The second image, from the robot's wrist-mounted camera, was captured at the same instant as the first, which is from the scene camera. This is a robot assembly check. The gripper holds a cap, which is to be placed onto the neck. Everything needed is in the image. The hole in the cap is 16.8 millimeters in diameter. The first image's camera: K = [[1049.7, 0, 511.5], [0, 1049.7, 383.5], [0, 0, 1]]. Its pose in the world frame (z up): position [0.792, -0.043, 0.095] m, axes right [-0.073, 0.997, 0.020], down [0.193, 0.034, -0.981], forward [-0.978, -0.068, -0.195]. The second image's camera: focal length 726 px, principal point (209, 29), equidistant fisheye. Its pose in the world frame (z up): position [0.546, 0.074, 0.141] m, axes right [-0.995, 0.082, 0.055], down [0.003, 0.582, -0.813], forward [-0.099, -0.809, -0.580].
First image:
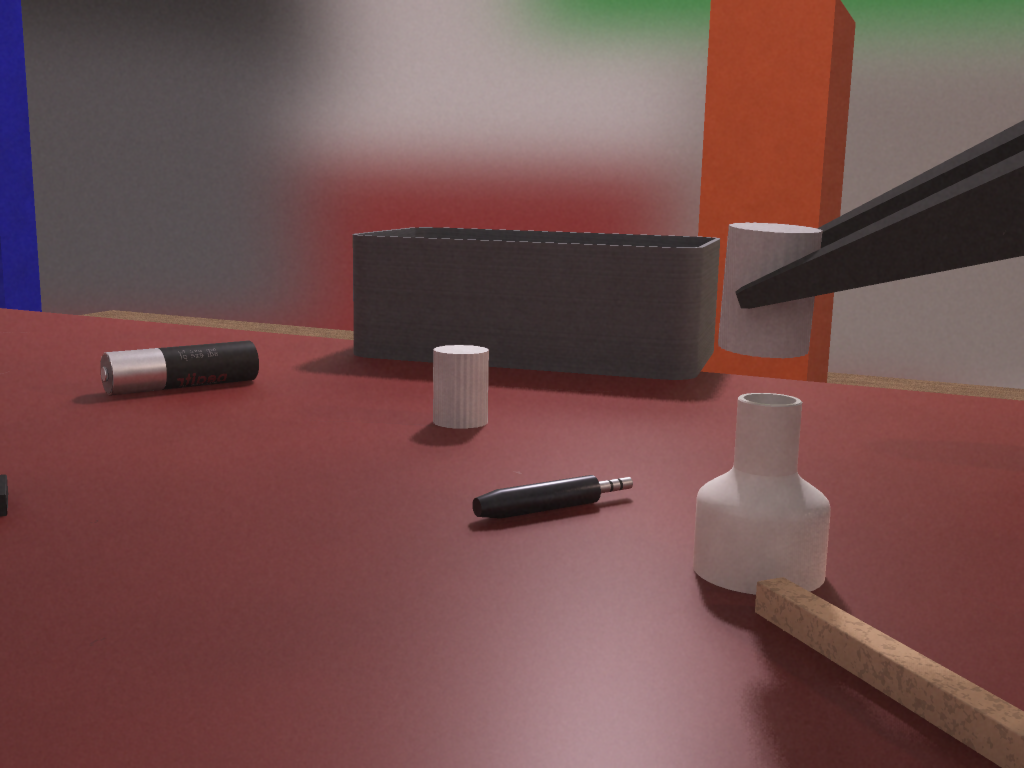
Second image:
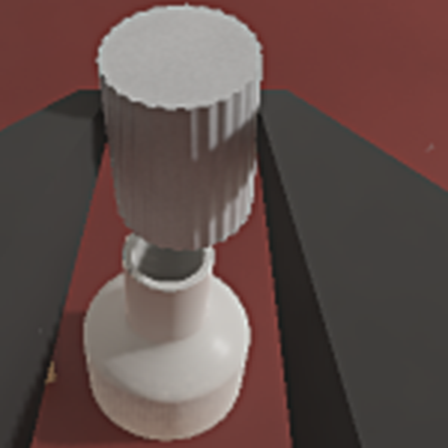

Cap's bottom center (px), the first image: (762, 347)
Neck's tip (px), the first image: (769, 399)
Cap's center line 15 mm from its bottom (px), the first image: (769, 286)
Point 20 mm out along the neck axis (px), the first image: (775, 316)
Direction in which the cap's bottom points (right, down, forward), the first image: [-0.04, 0.97, 0.25]
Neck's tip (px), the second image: (168, 252)
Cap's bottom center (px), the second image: (184, 195)
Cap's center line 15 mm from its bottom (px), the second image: (182, 128)
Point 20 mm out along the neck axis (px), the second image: (170, 170)
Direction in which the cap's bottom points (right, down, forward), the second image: [0.00, 0.80, 0.60]
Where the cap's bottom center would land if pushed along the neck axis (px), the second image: (182, 242)
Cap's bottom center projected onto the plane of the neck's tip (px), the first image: (759, 396)

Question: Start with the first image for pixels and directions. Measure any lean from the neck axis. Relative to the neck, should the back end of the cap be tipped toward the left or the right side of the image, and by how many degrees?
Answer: Toward the left side, 2.0 degrees

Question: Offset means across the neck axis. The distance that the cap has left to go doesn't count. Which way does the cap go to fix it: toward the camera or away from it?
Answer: Toward the camera, 2.1 mm.

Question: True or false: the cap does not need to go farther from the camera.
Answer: True

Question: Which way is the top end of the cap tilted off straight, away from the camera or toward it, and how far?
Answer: Toward the camera, 3.0 degrees

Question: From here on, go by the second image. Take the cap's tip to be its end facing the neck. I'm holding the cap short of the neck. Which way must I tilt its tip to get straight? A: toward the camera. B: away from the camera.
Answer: A

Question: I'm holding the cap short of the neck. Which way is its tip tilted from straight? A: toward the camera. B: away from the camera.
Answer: B

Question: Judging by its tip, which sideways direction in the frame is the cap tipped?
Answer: Right

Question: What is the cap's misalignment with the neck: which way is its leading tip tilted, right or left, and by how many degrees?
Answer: Right, 3.2 degrees
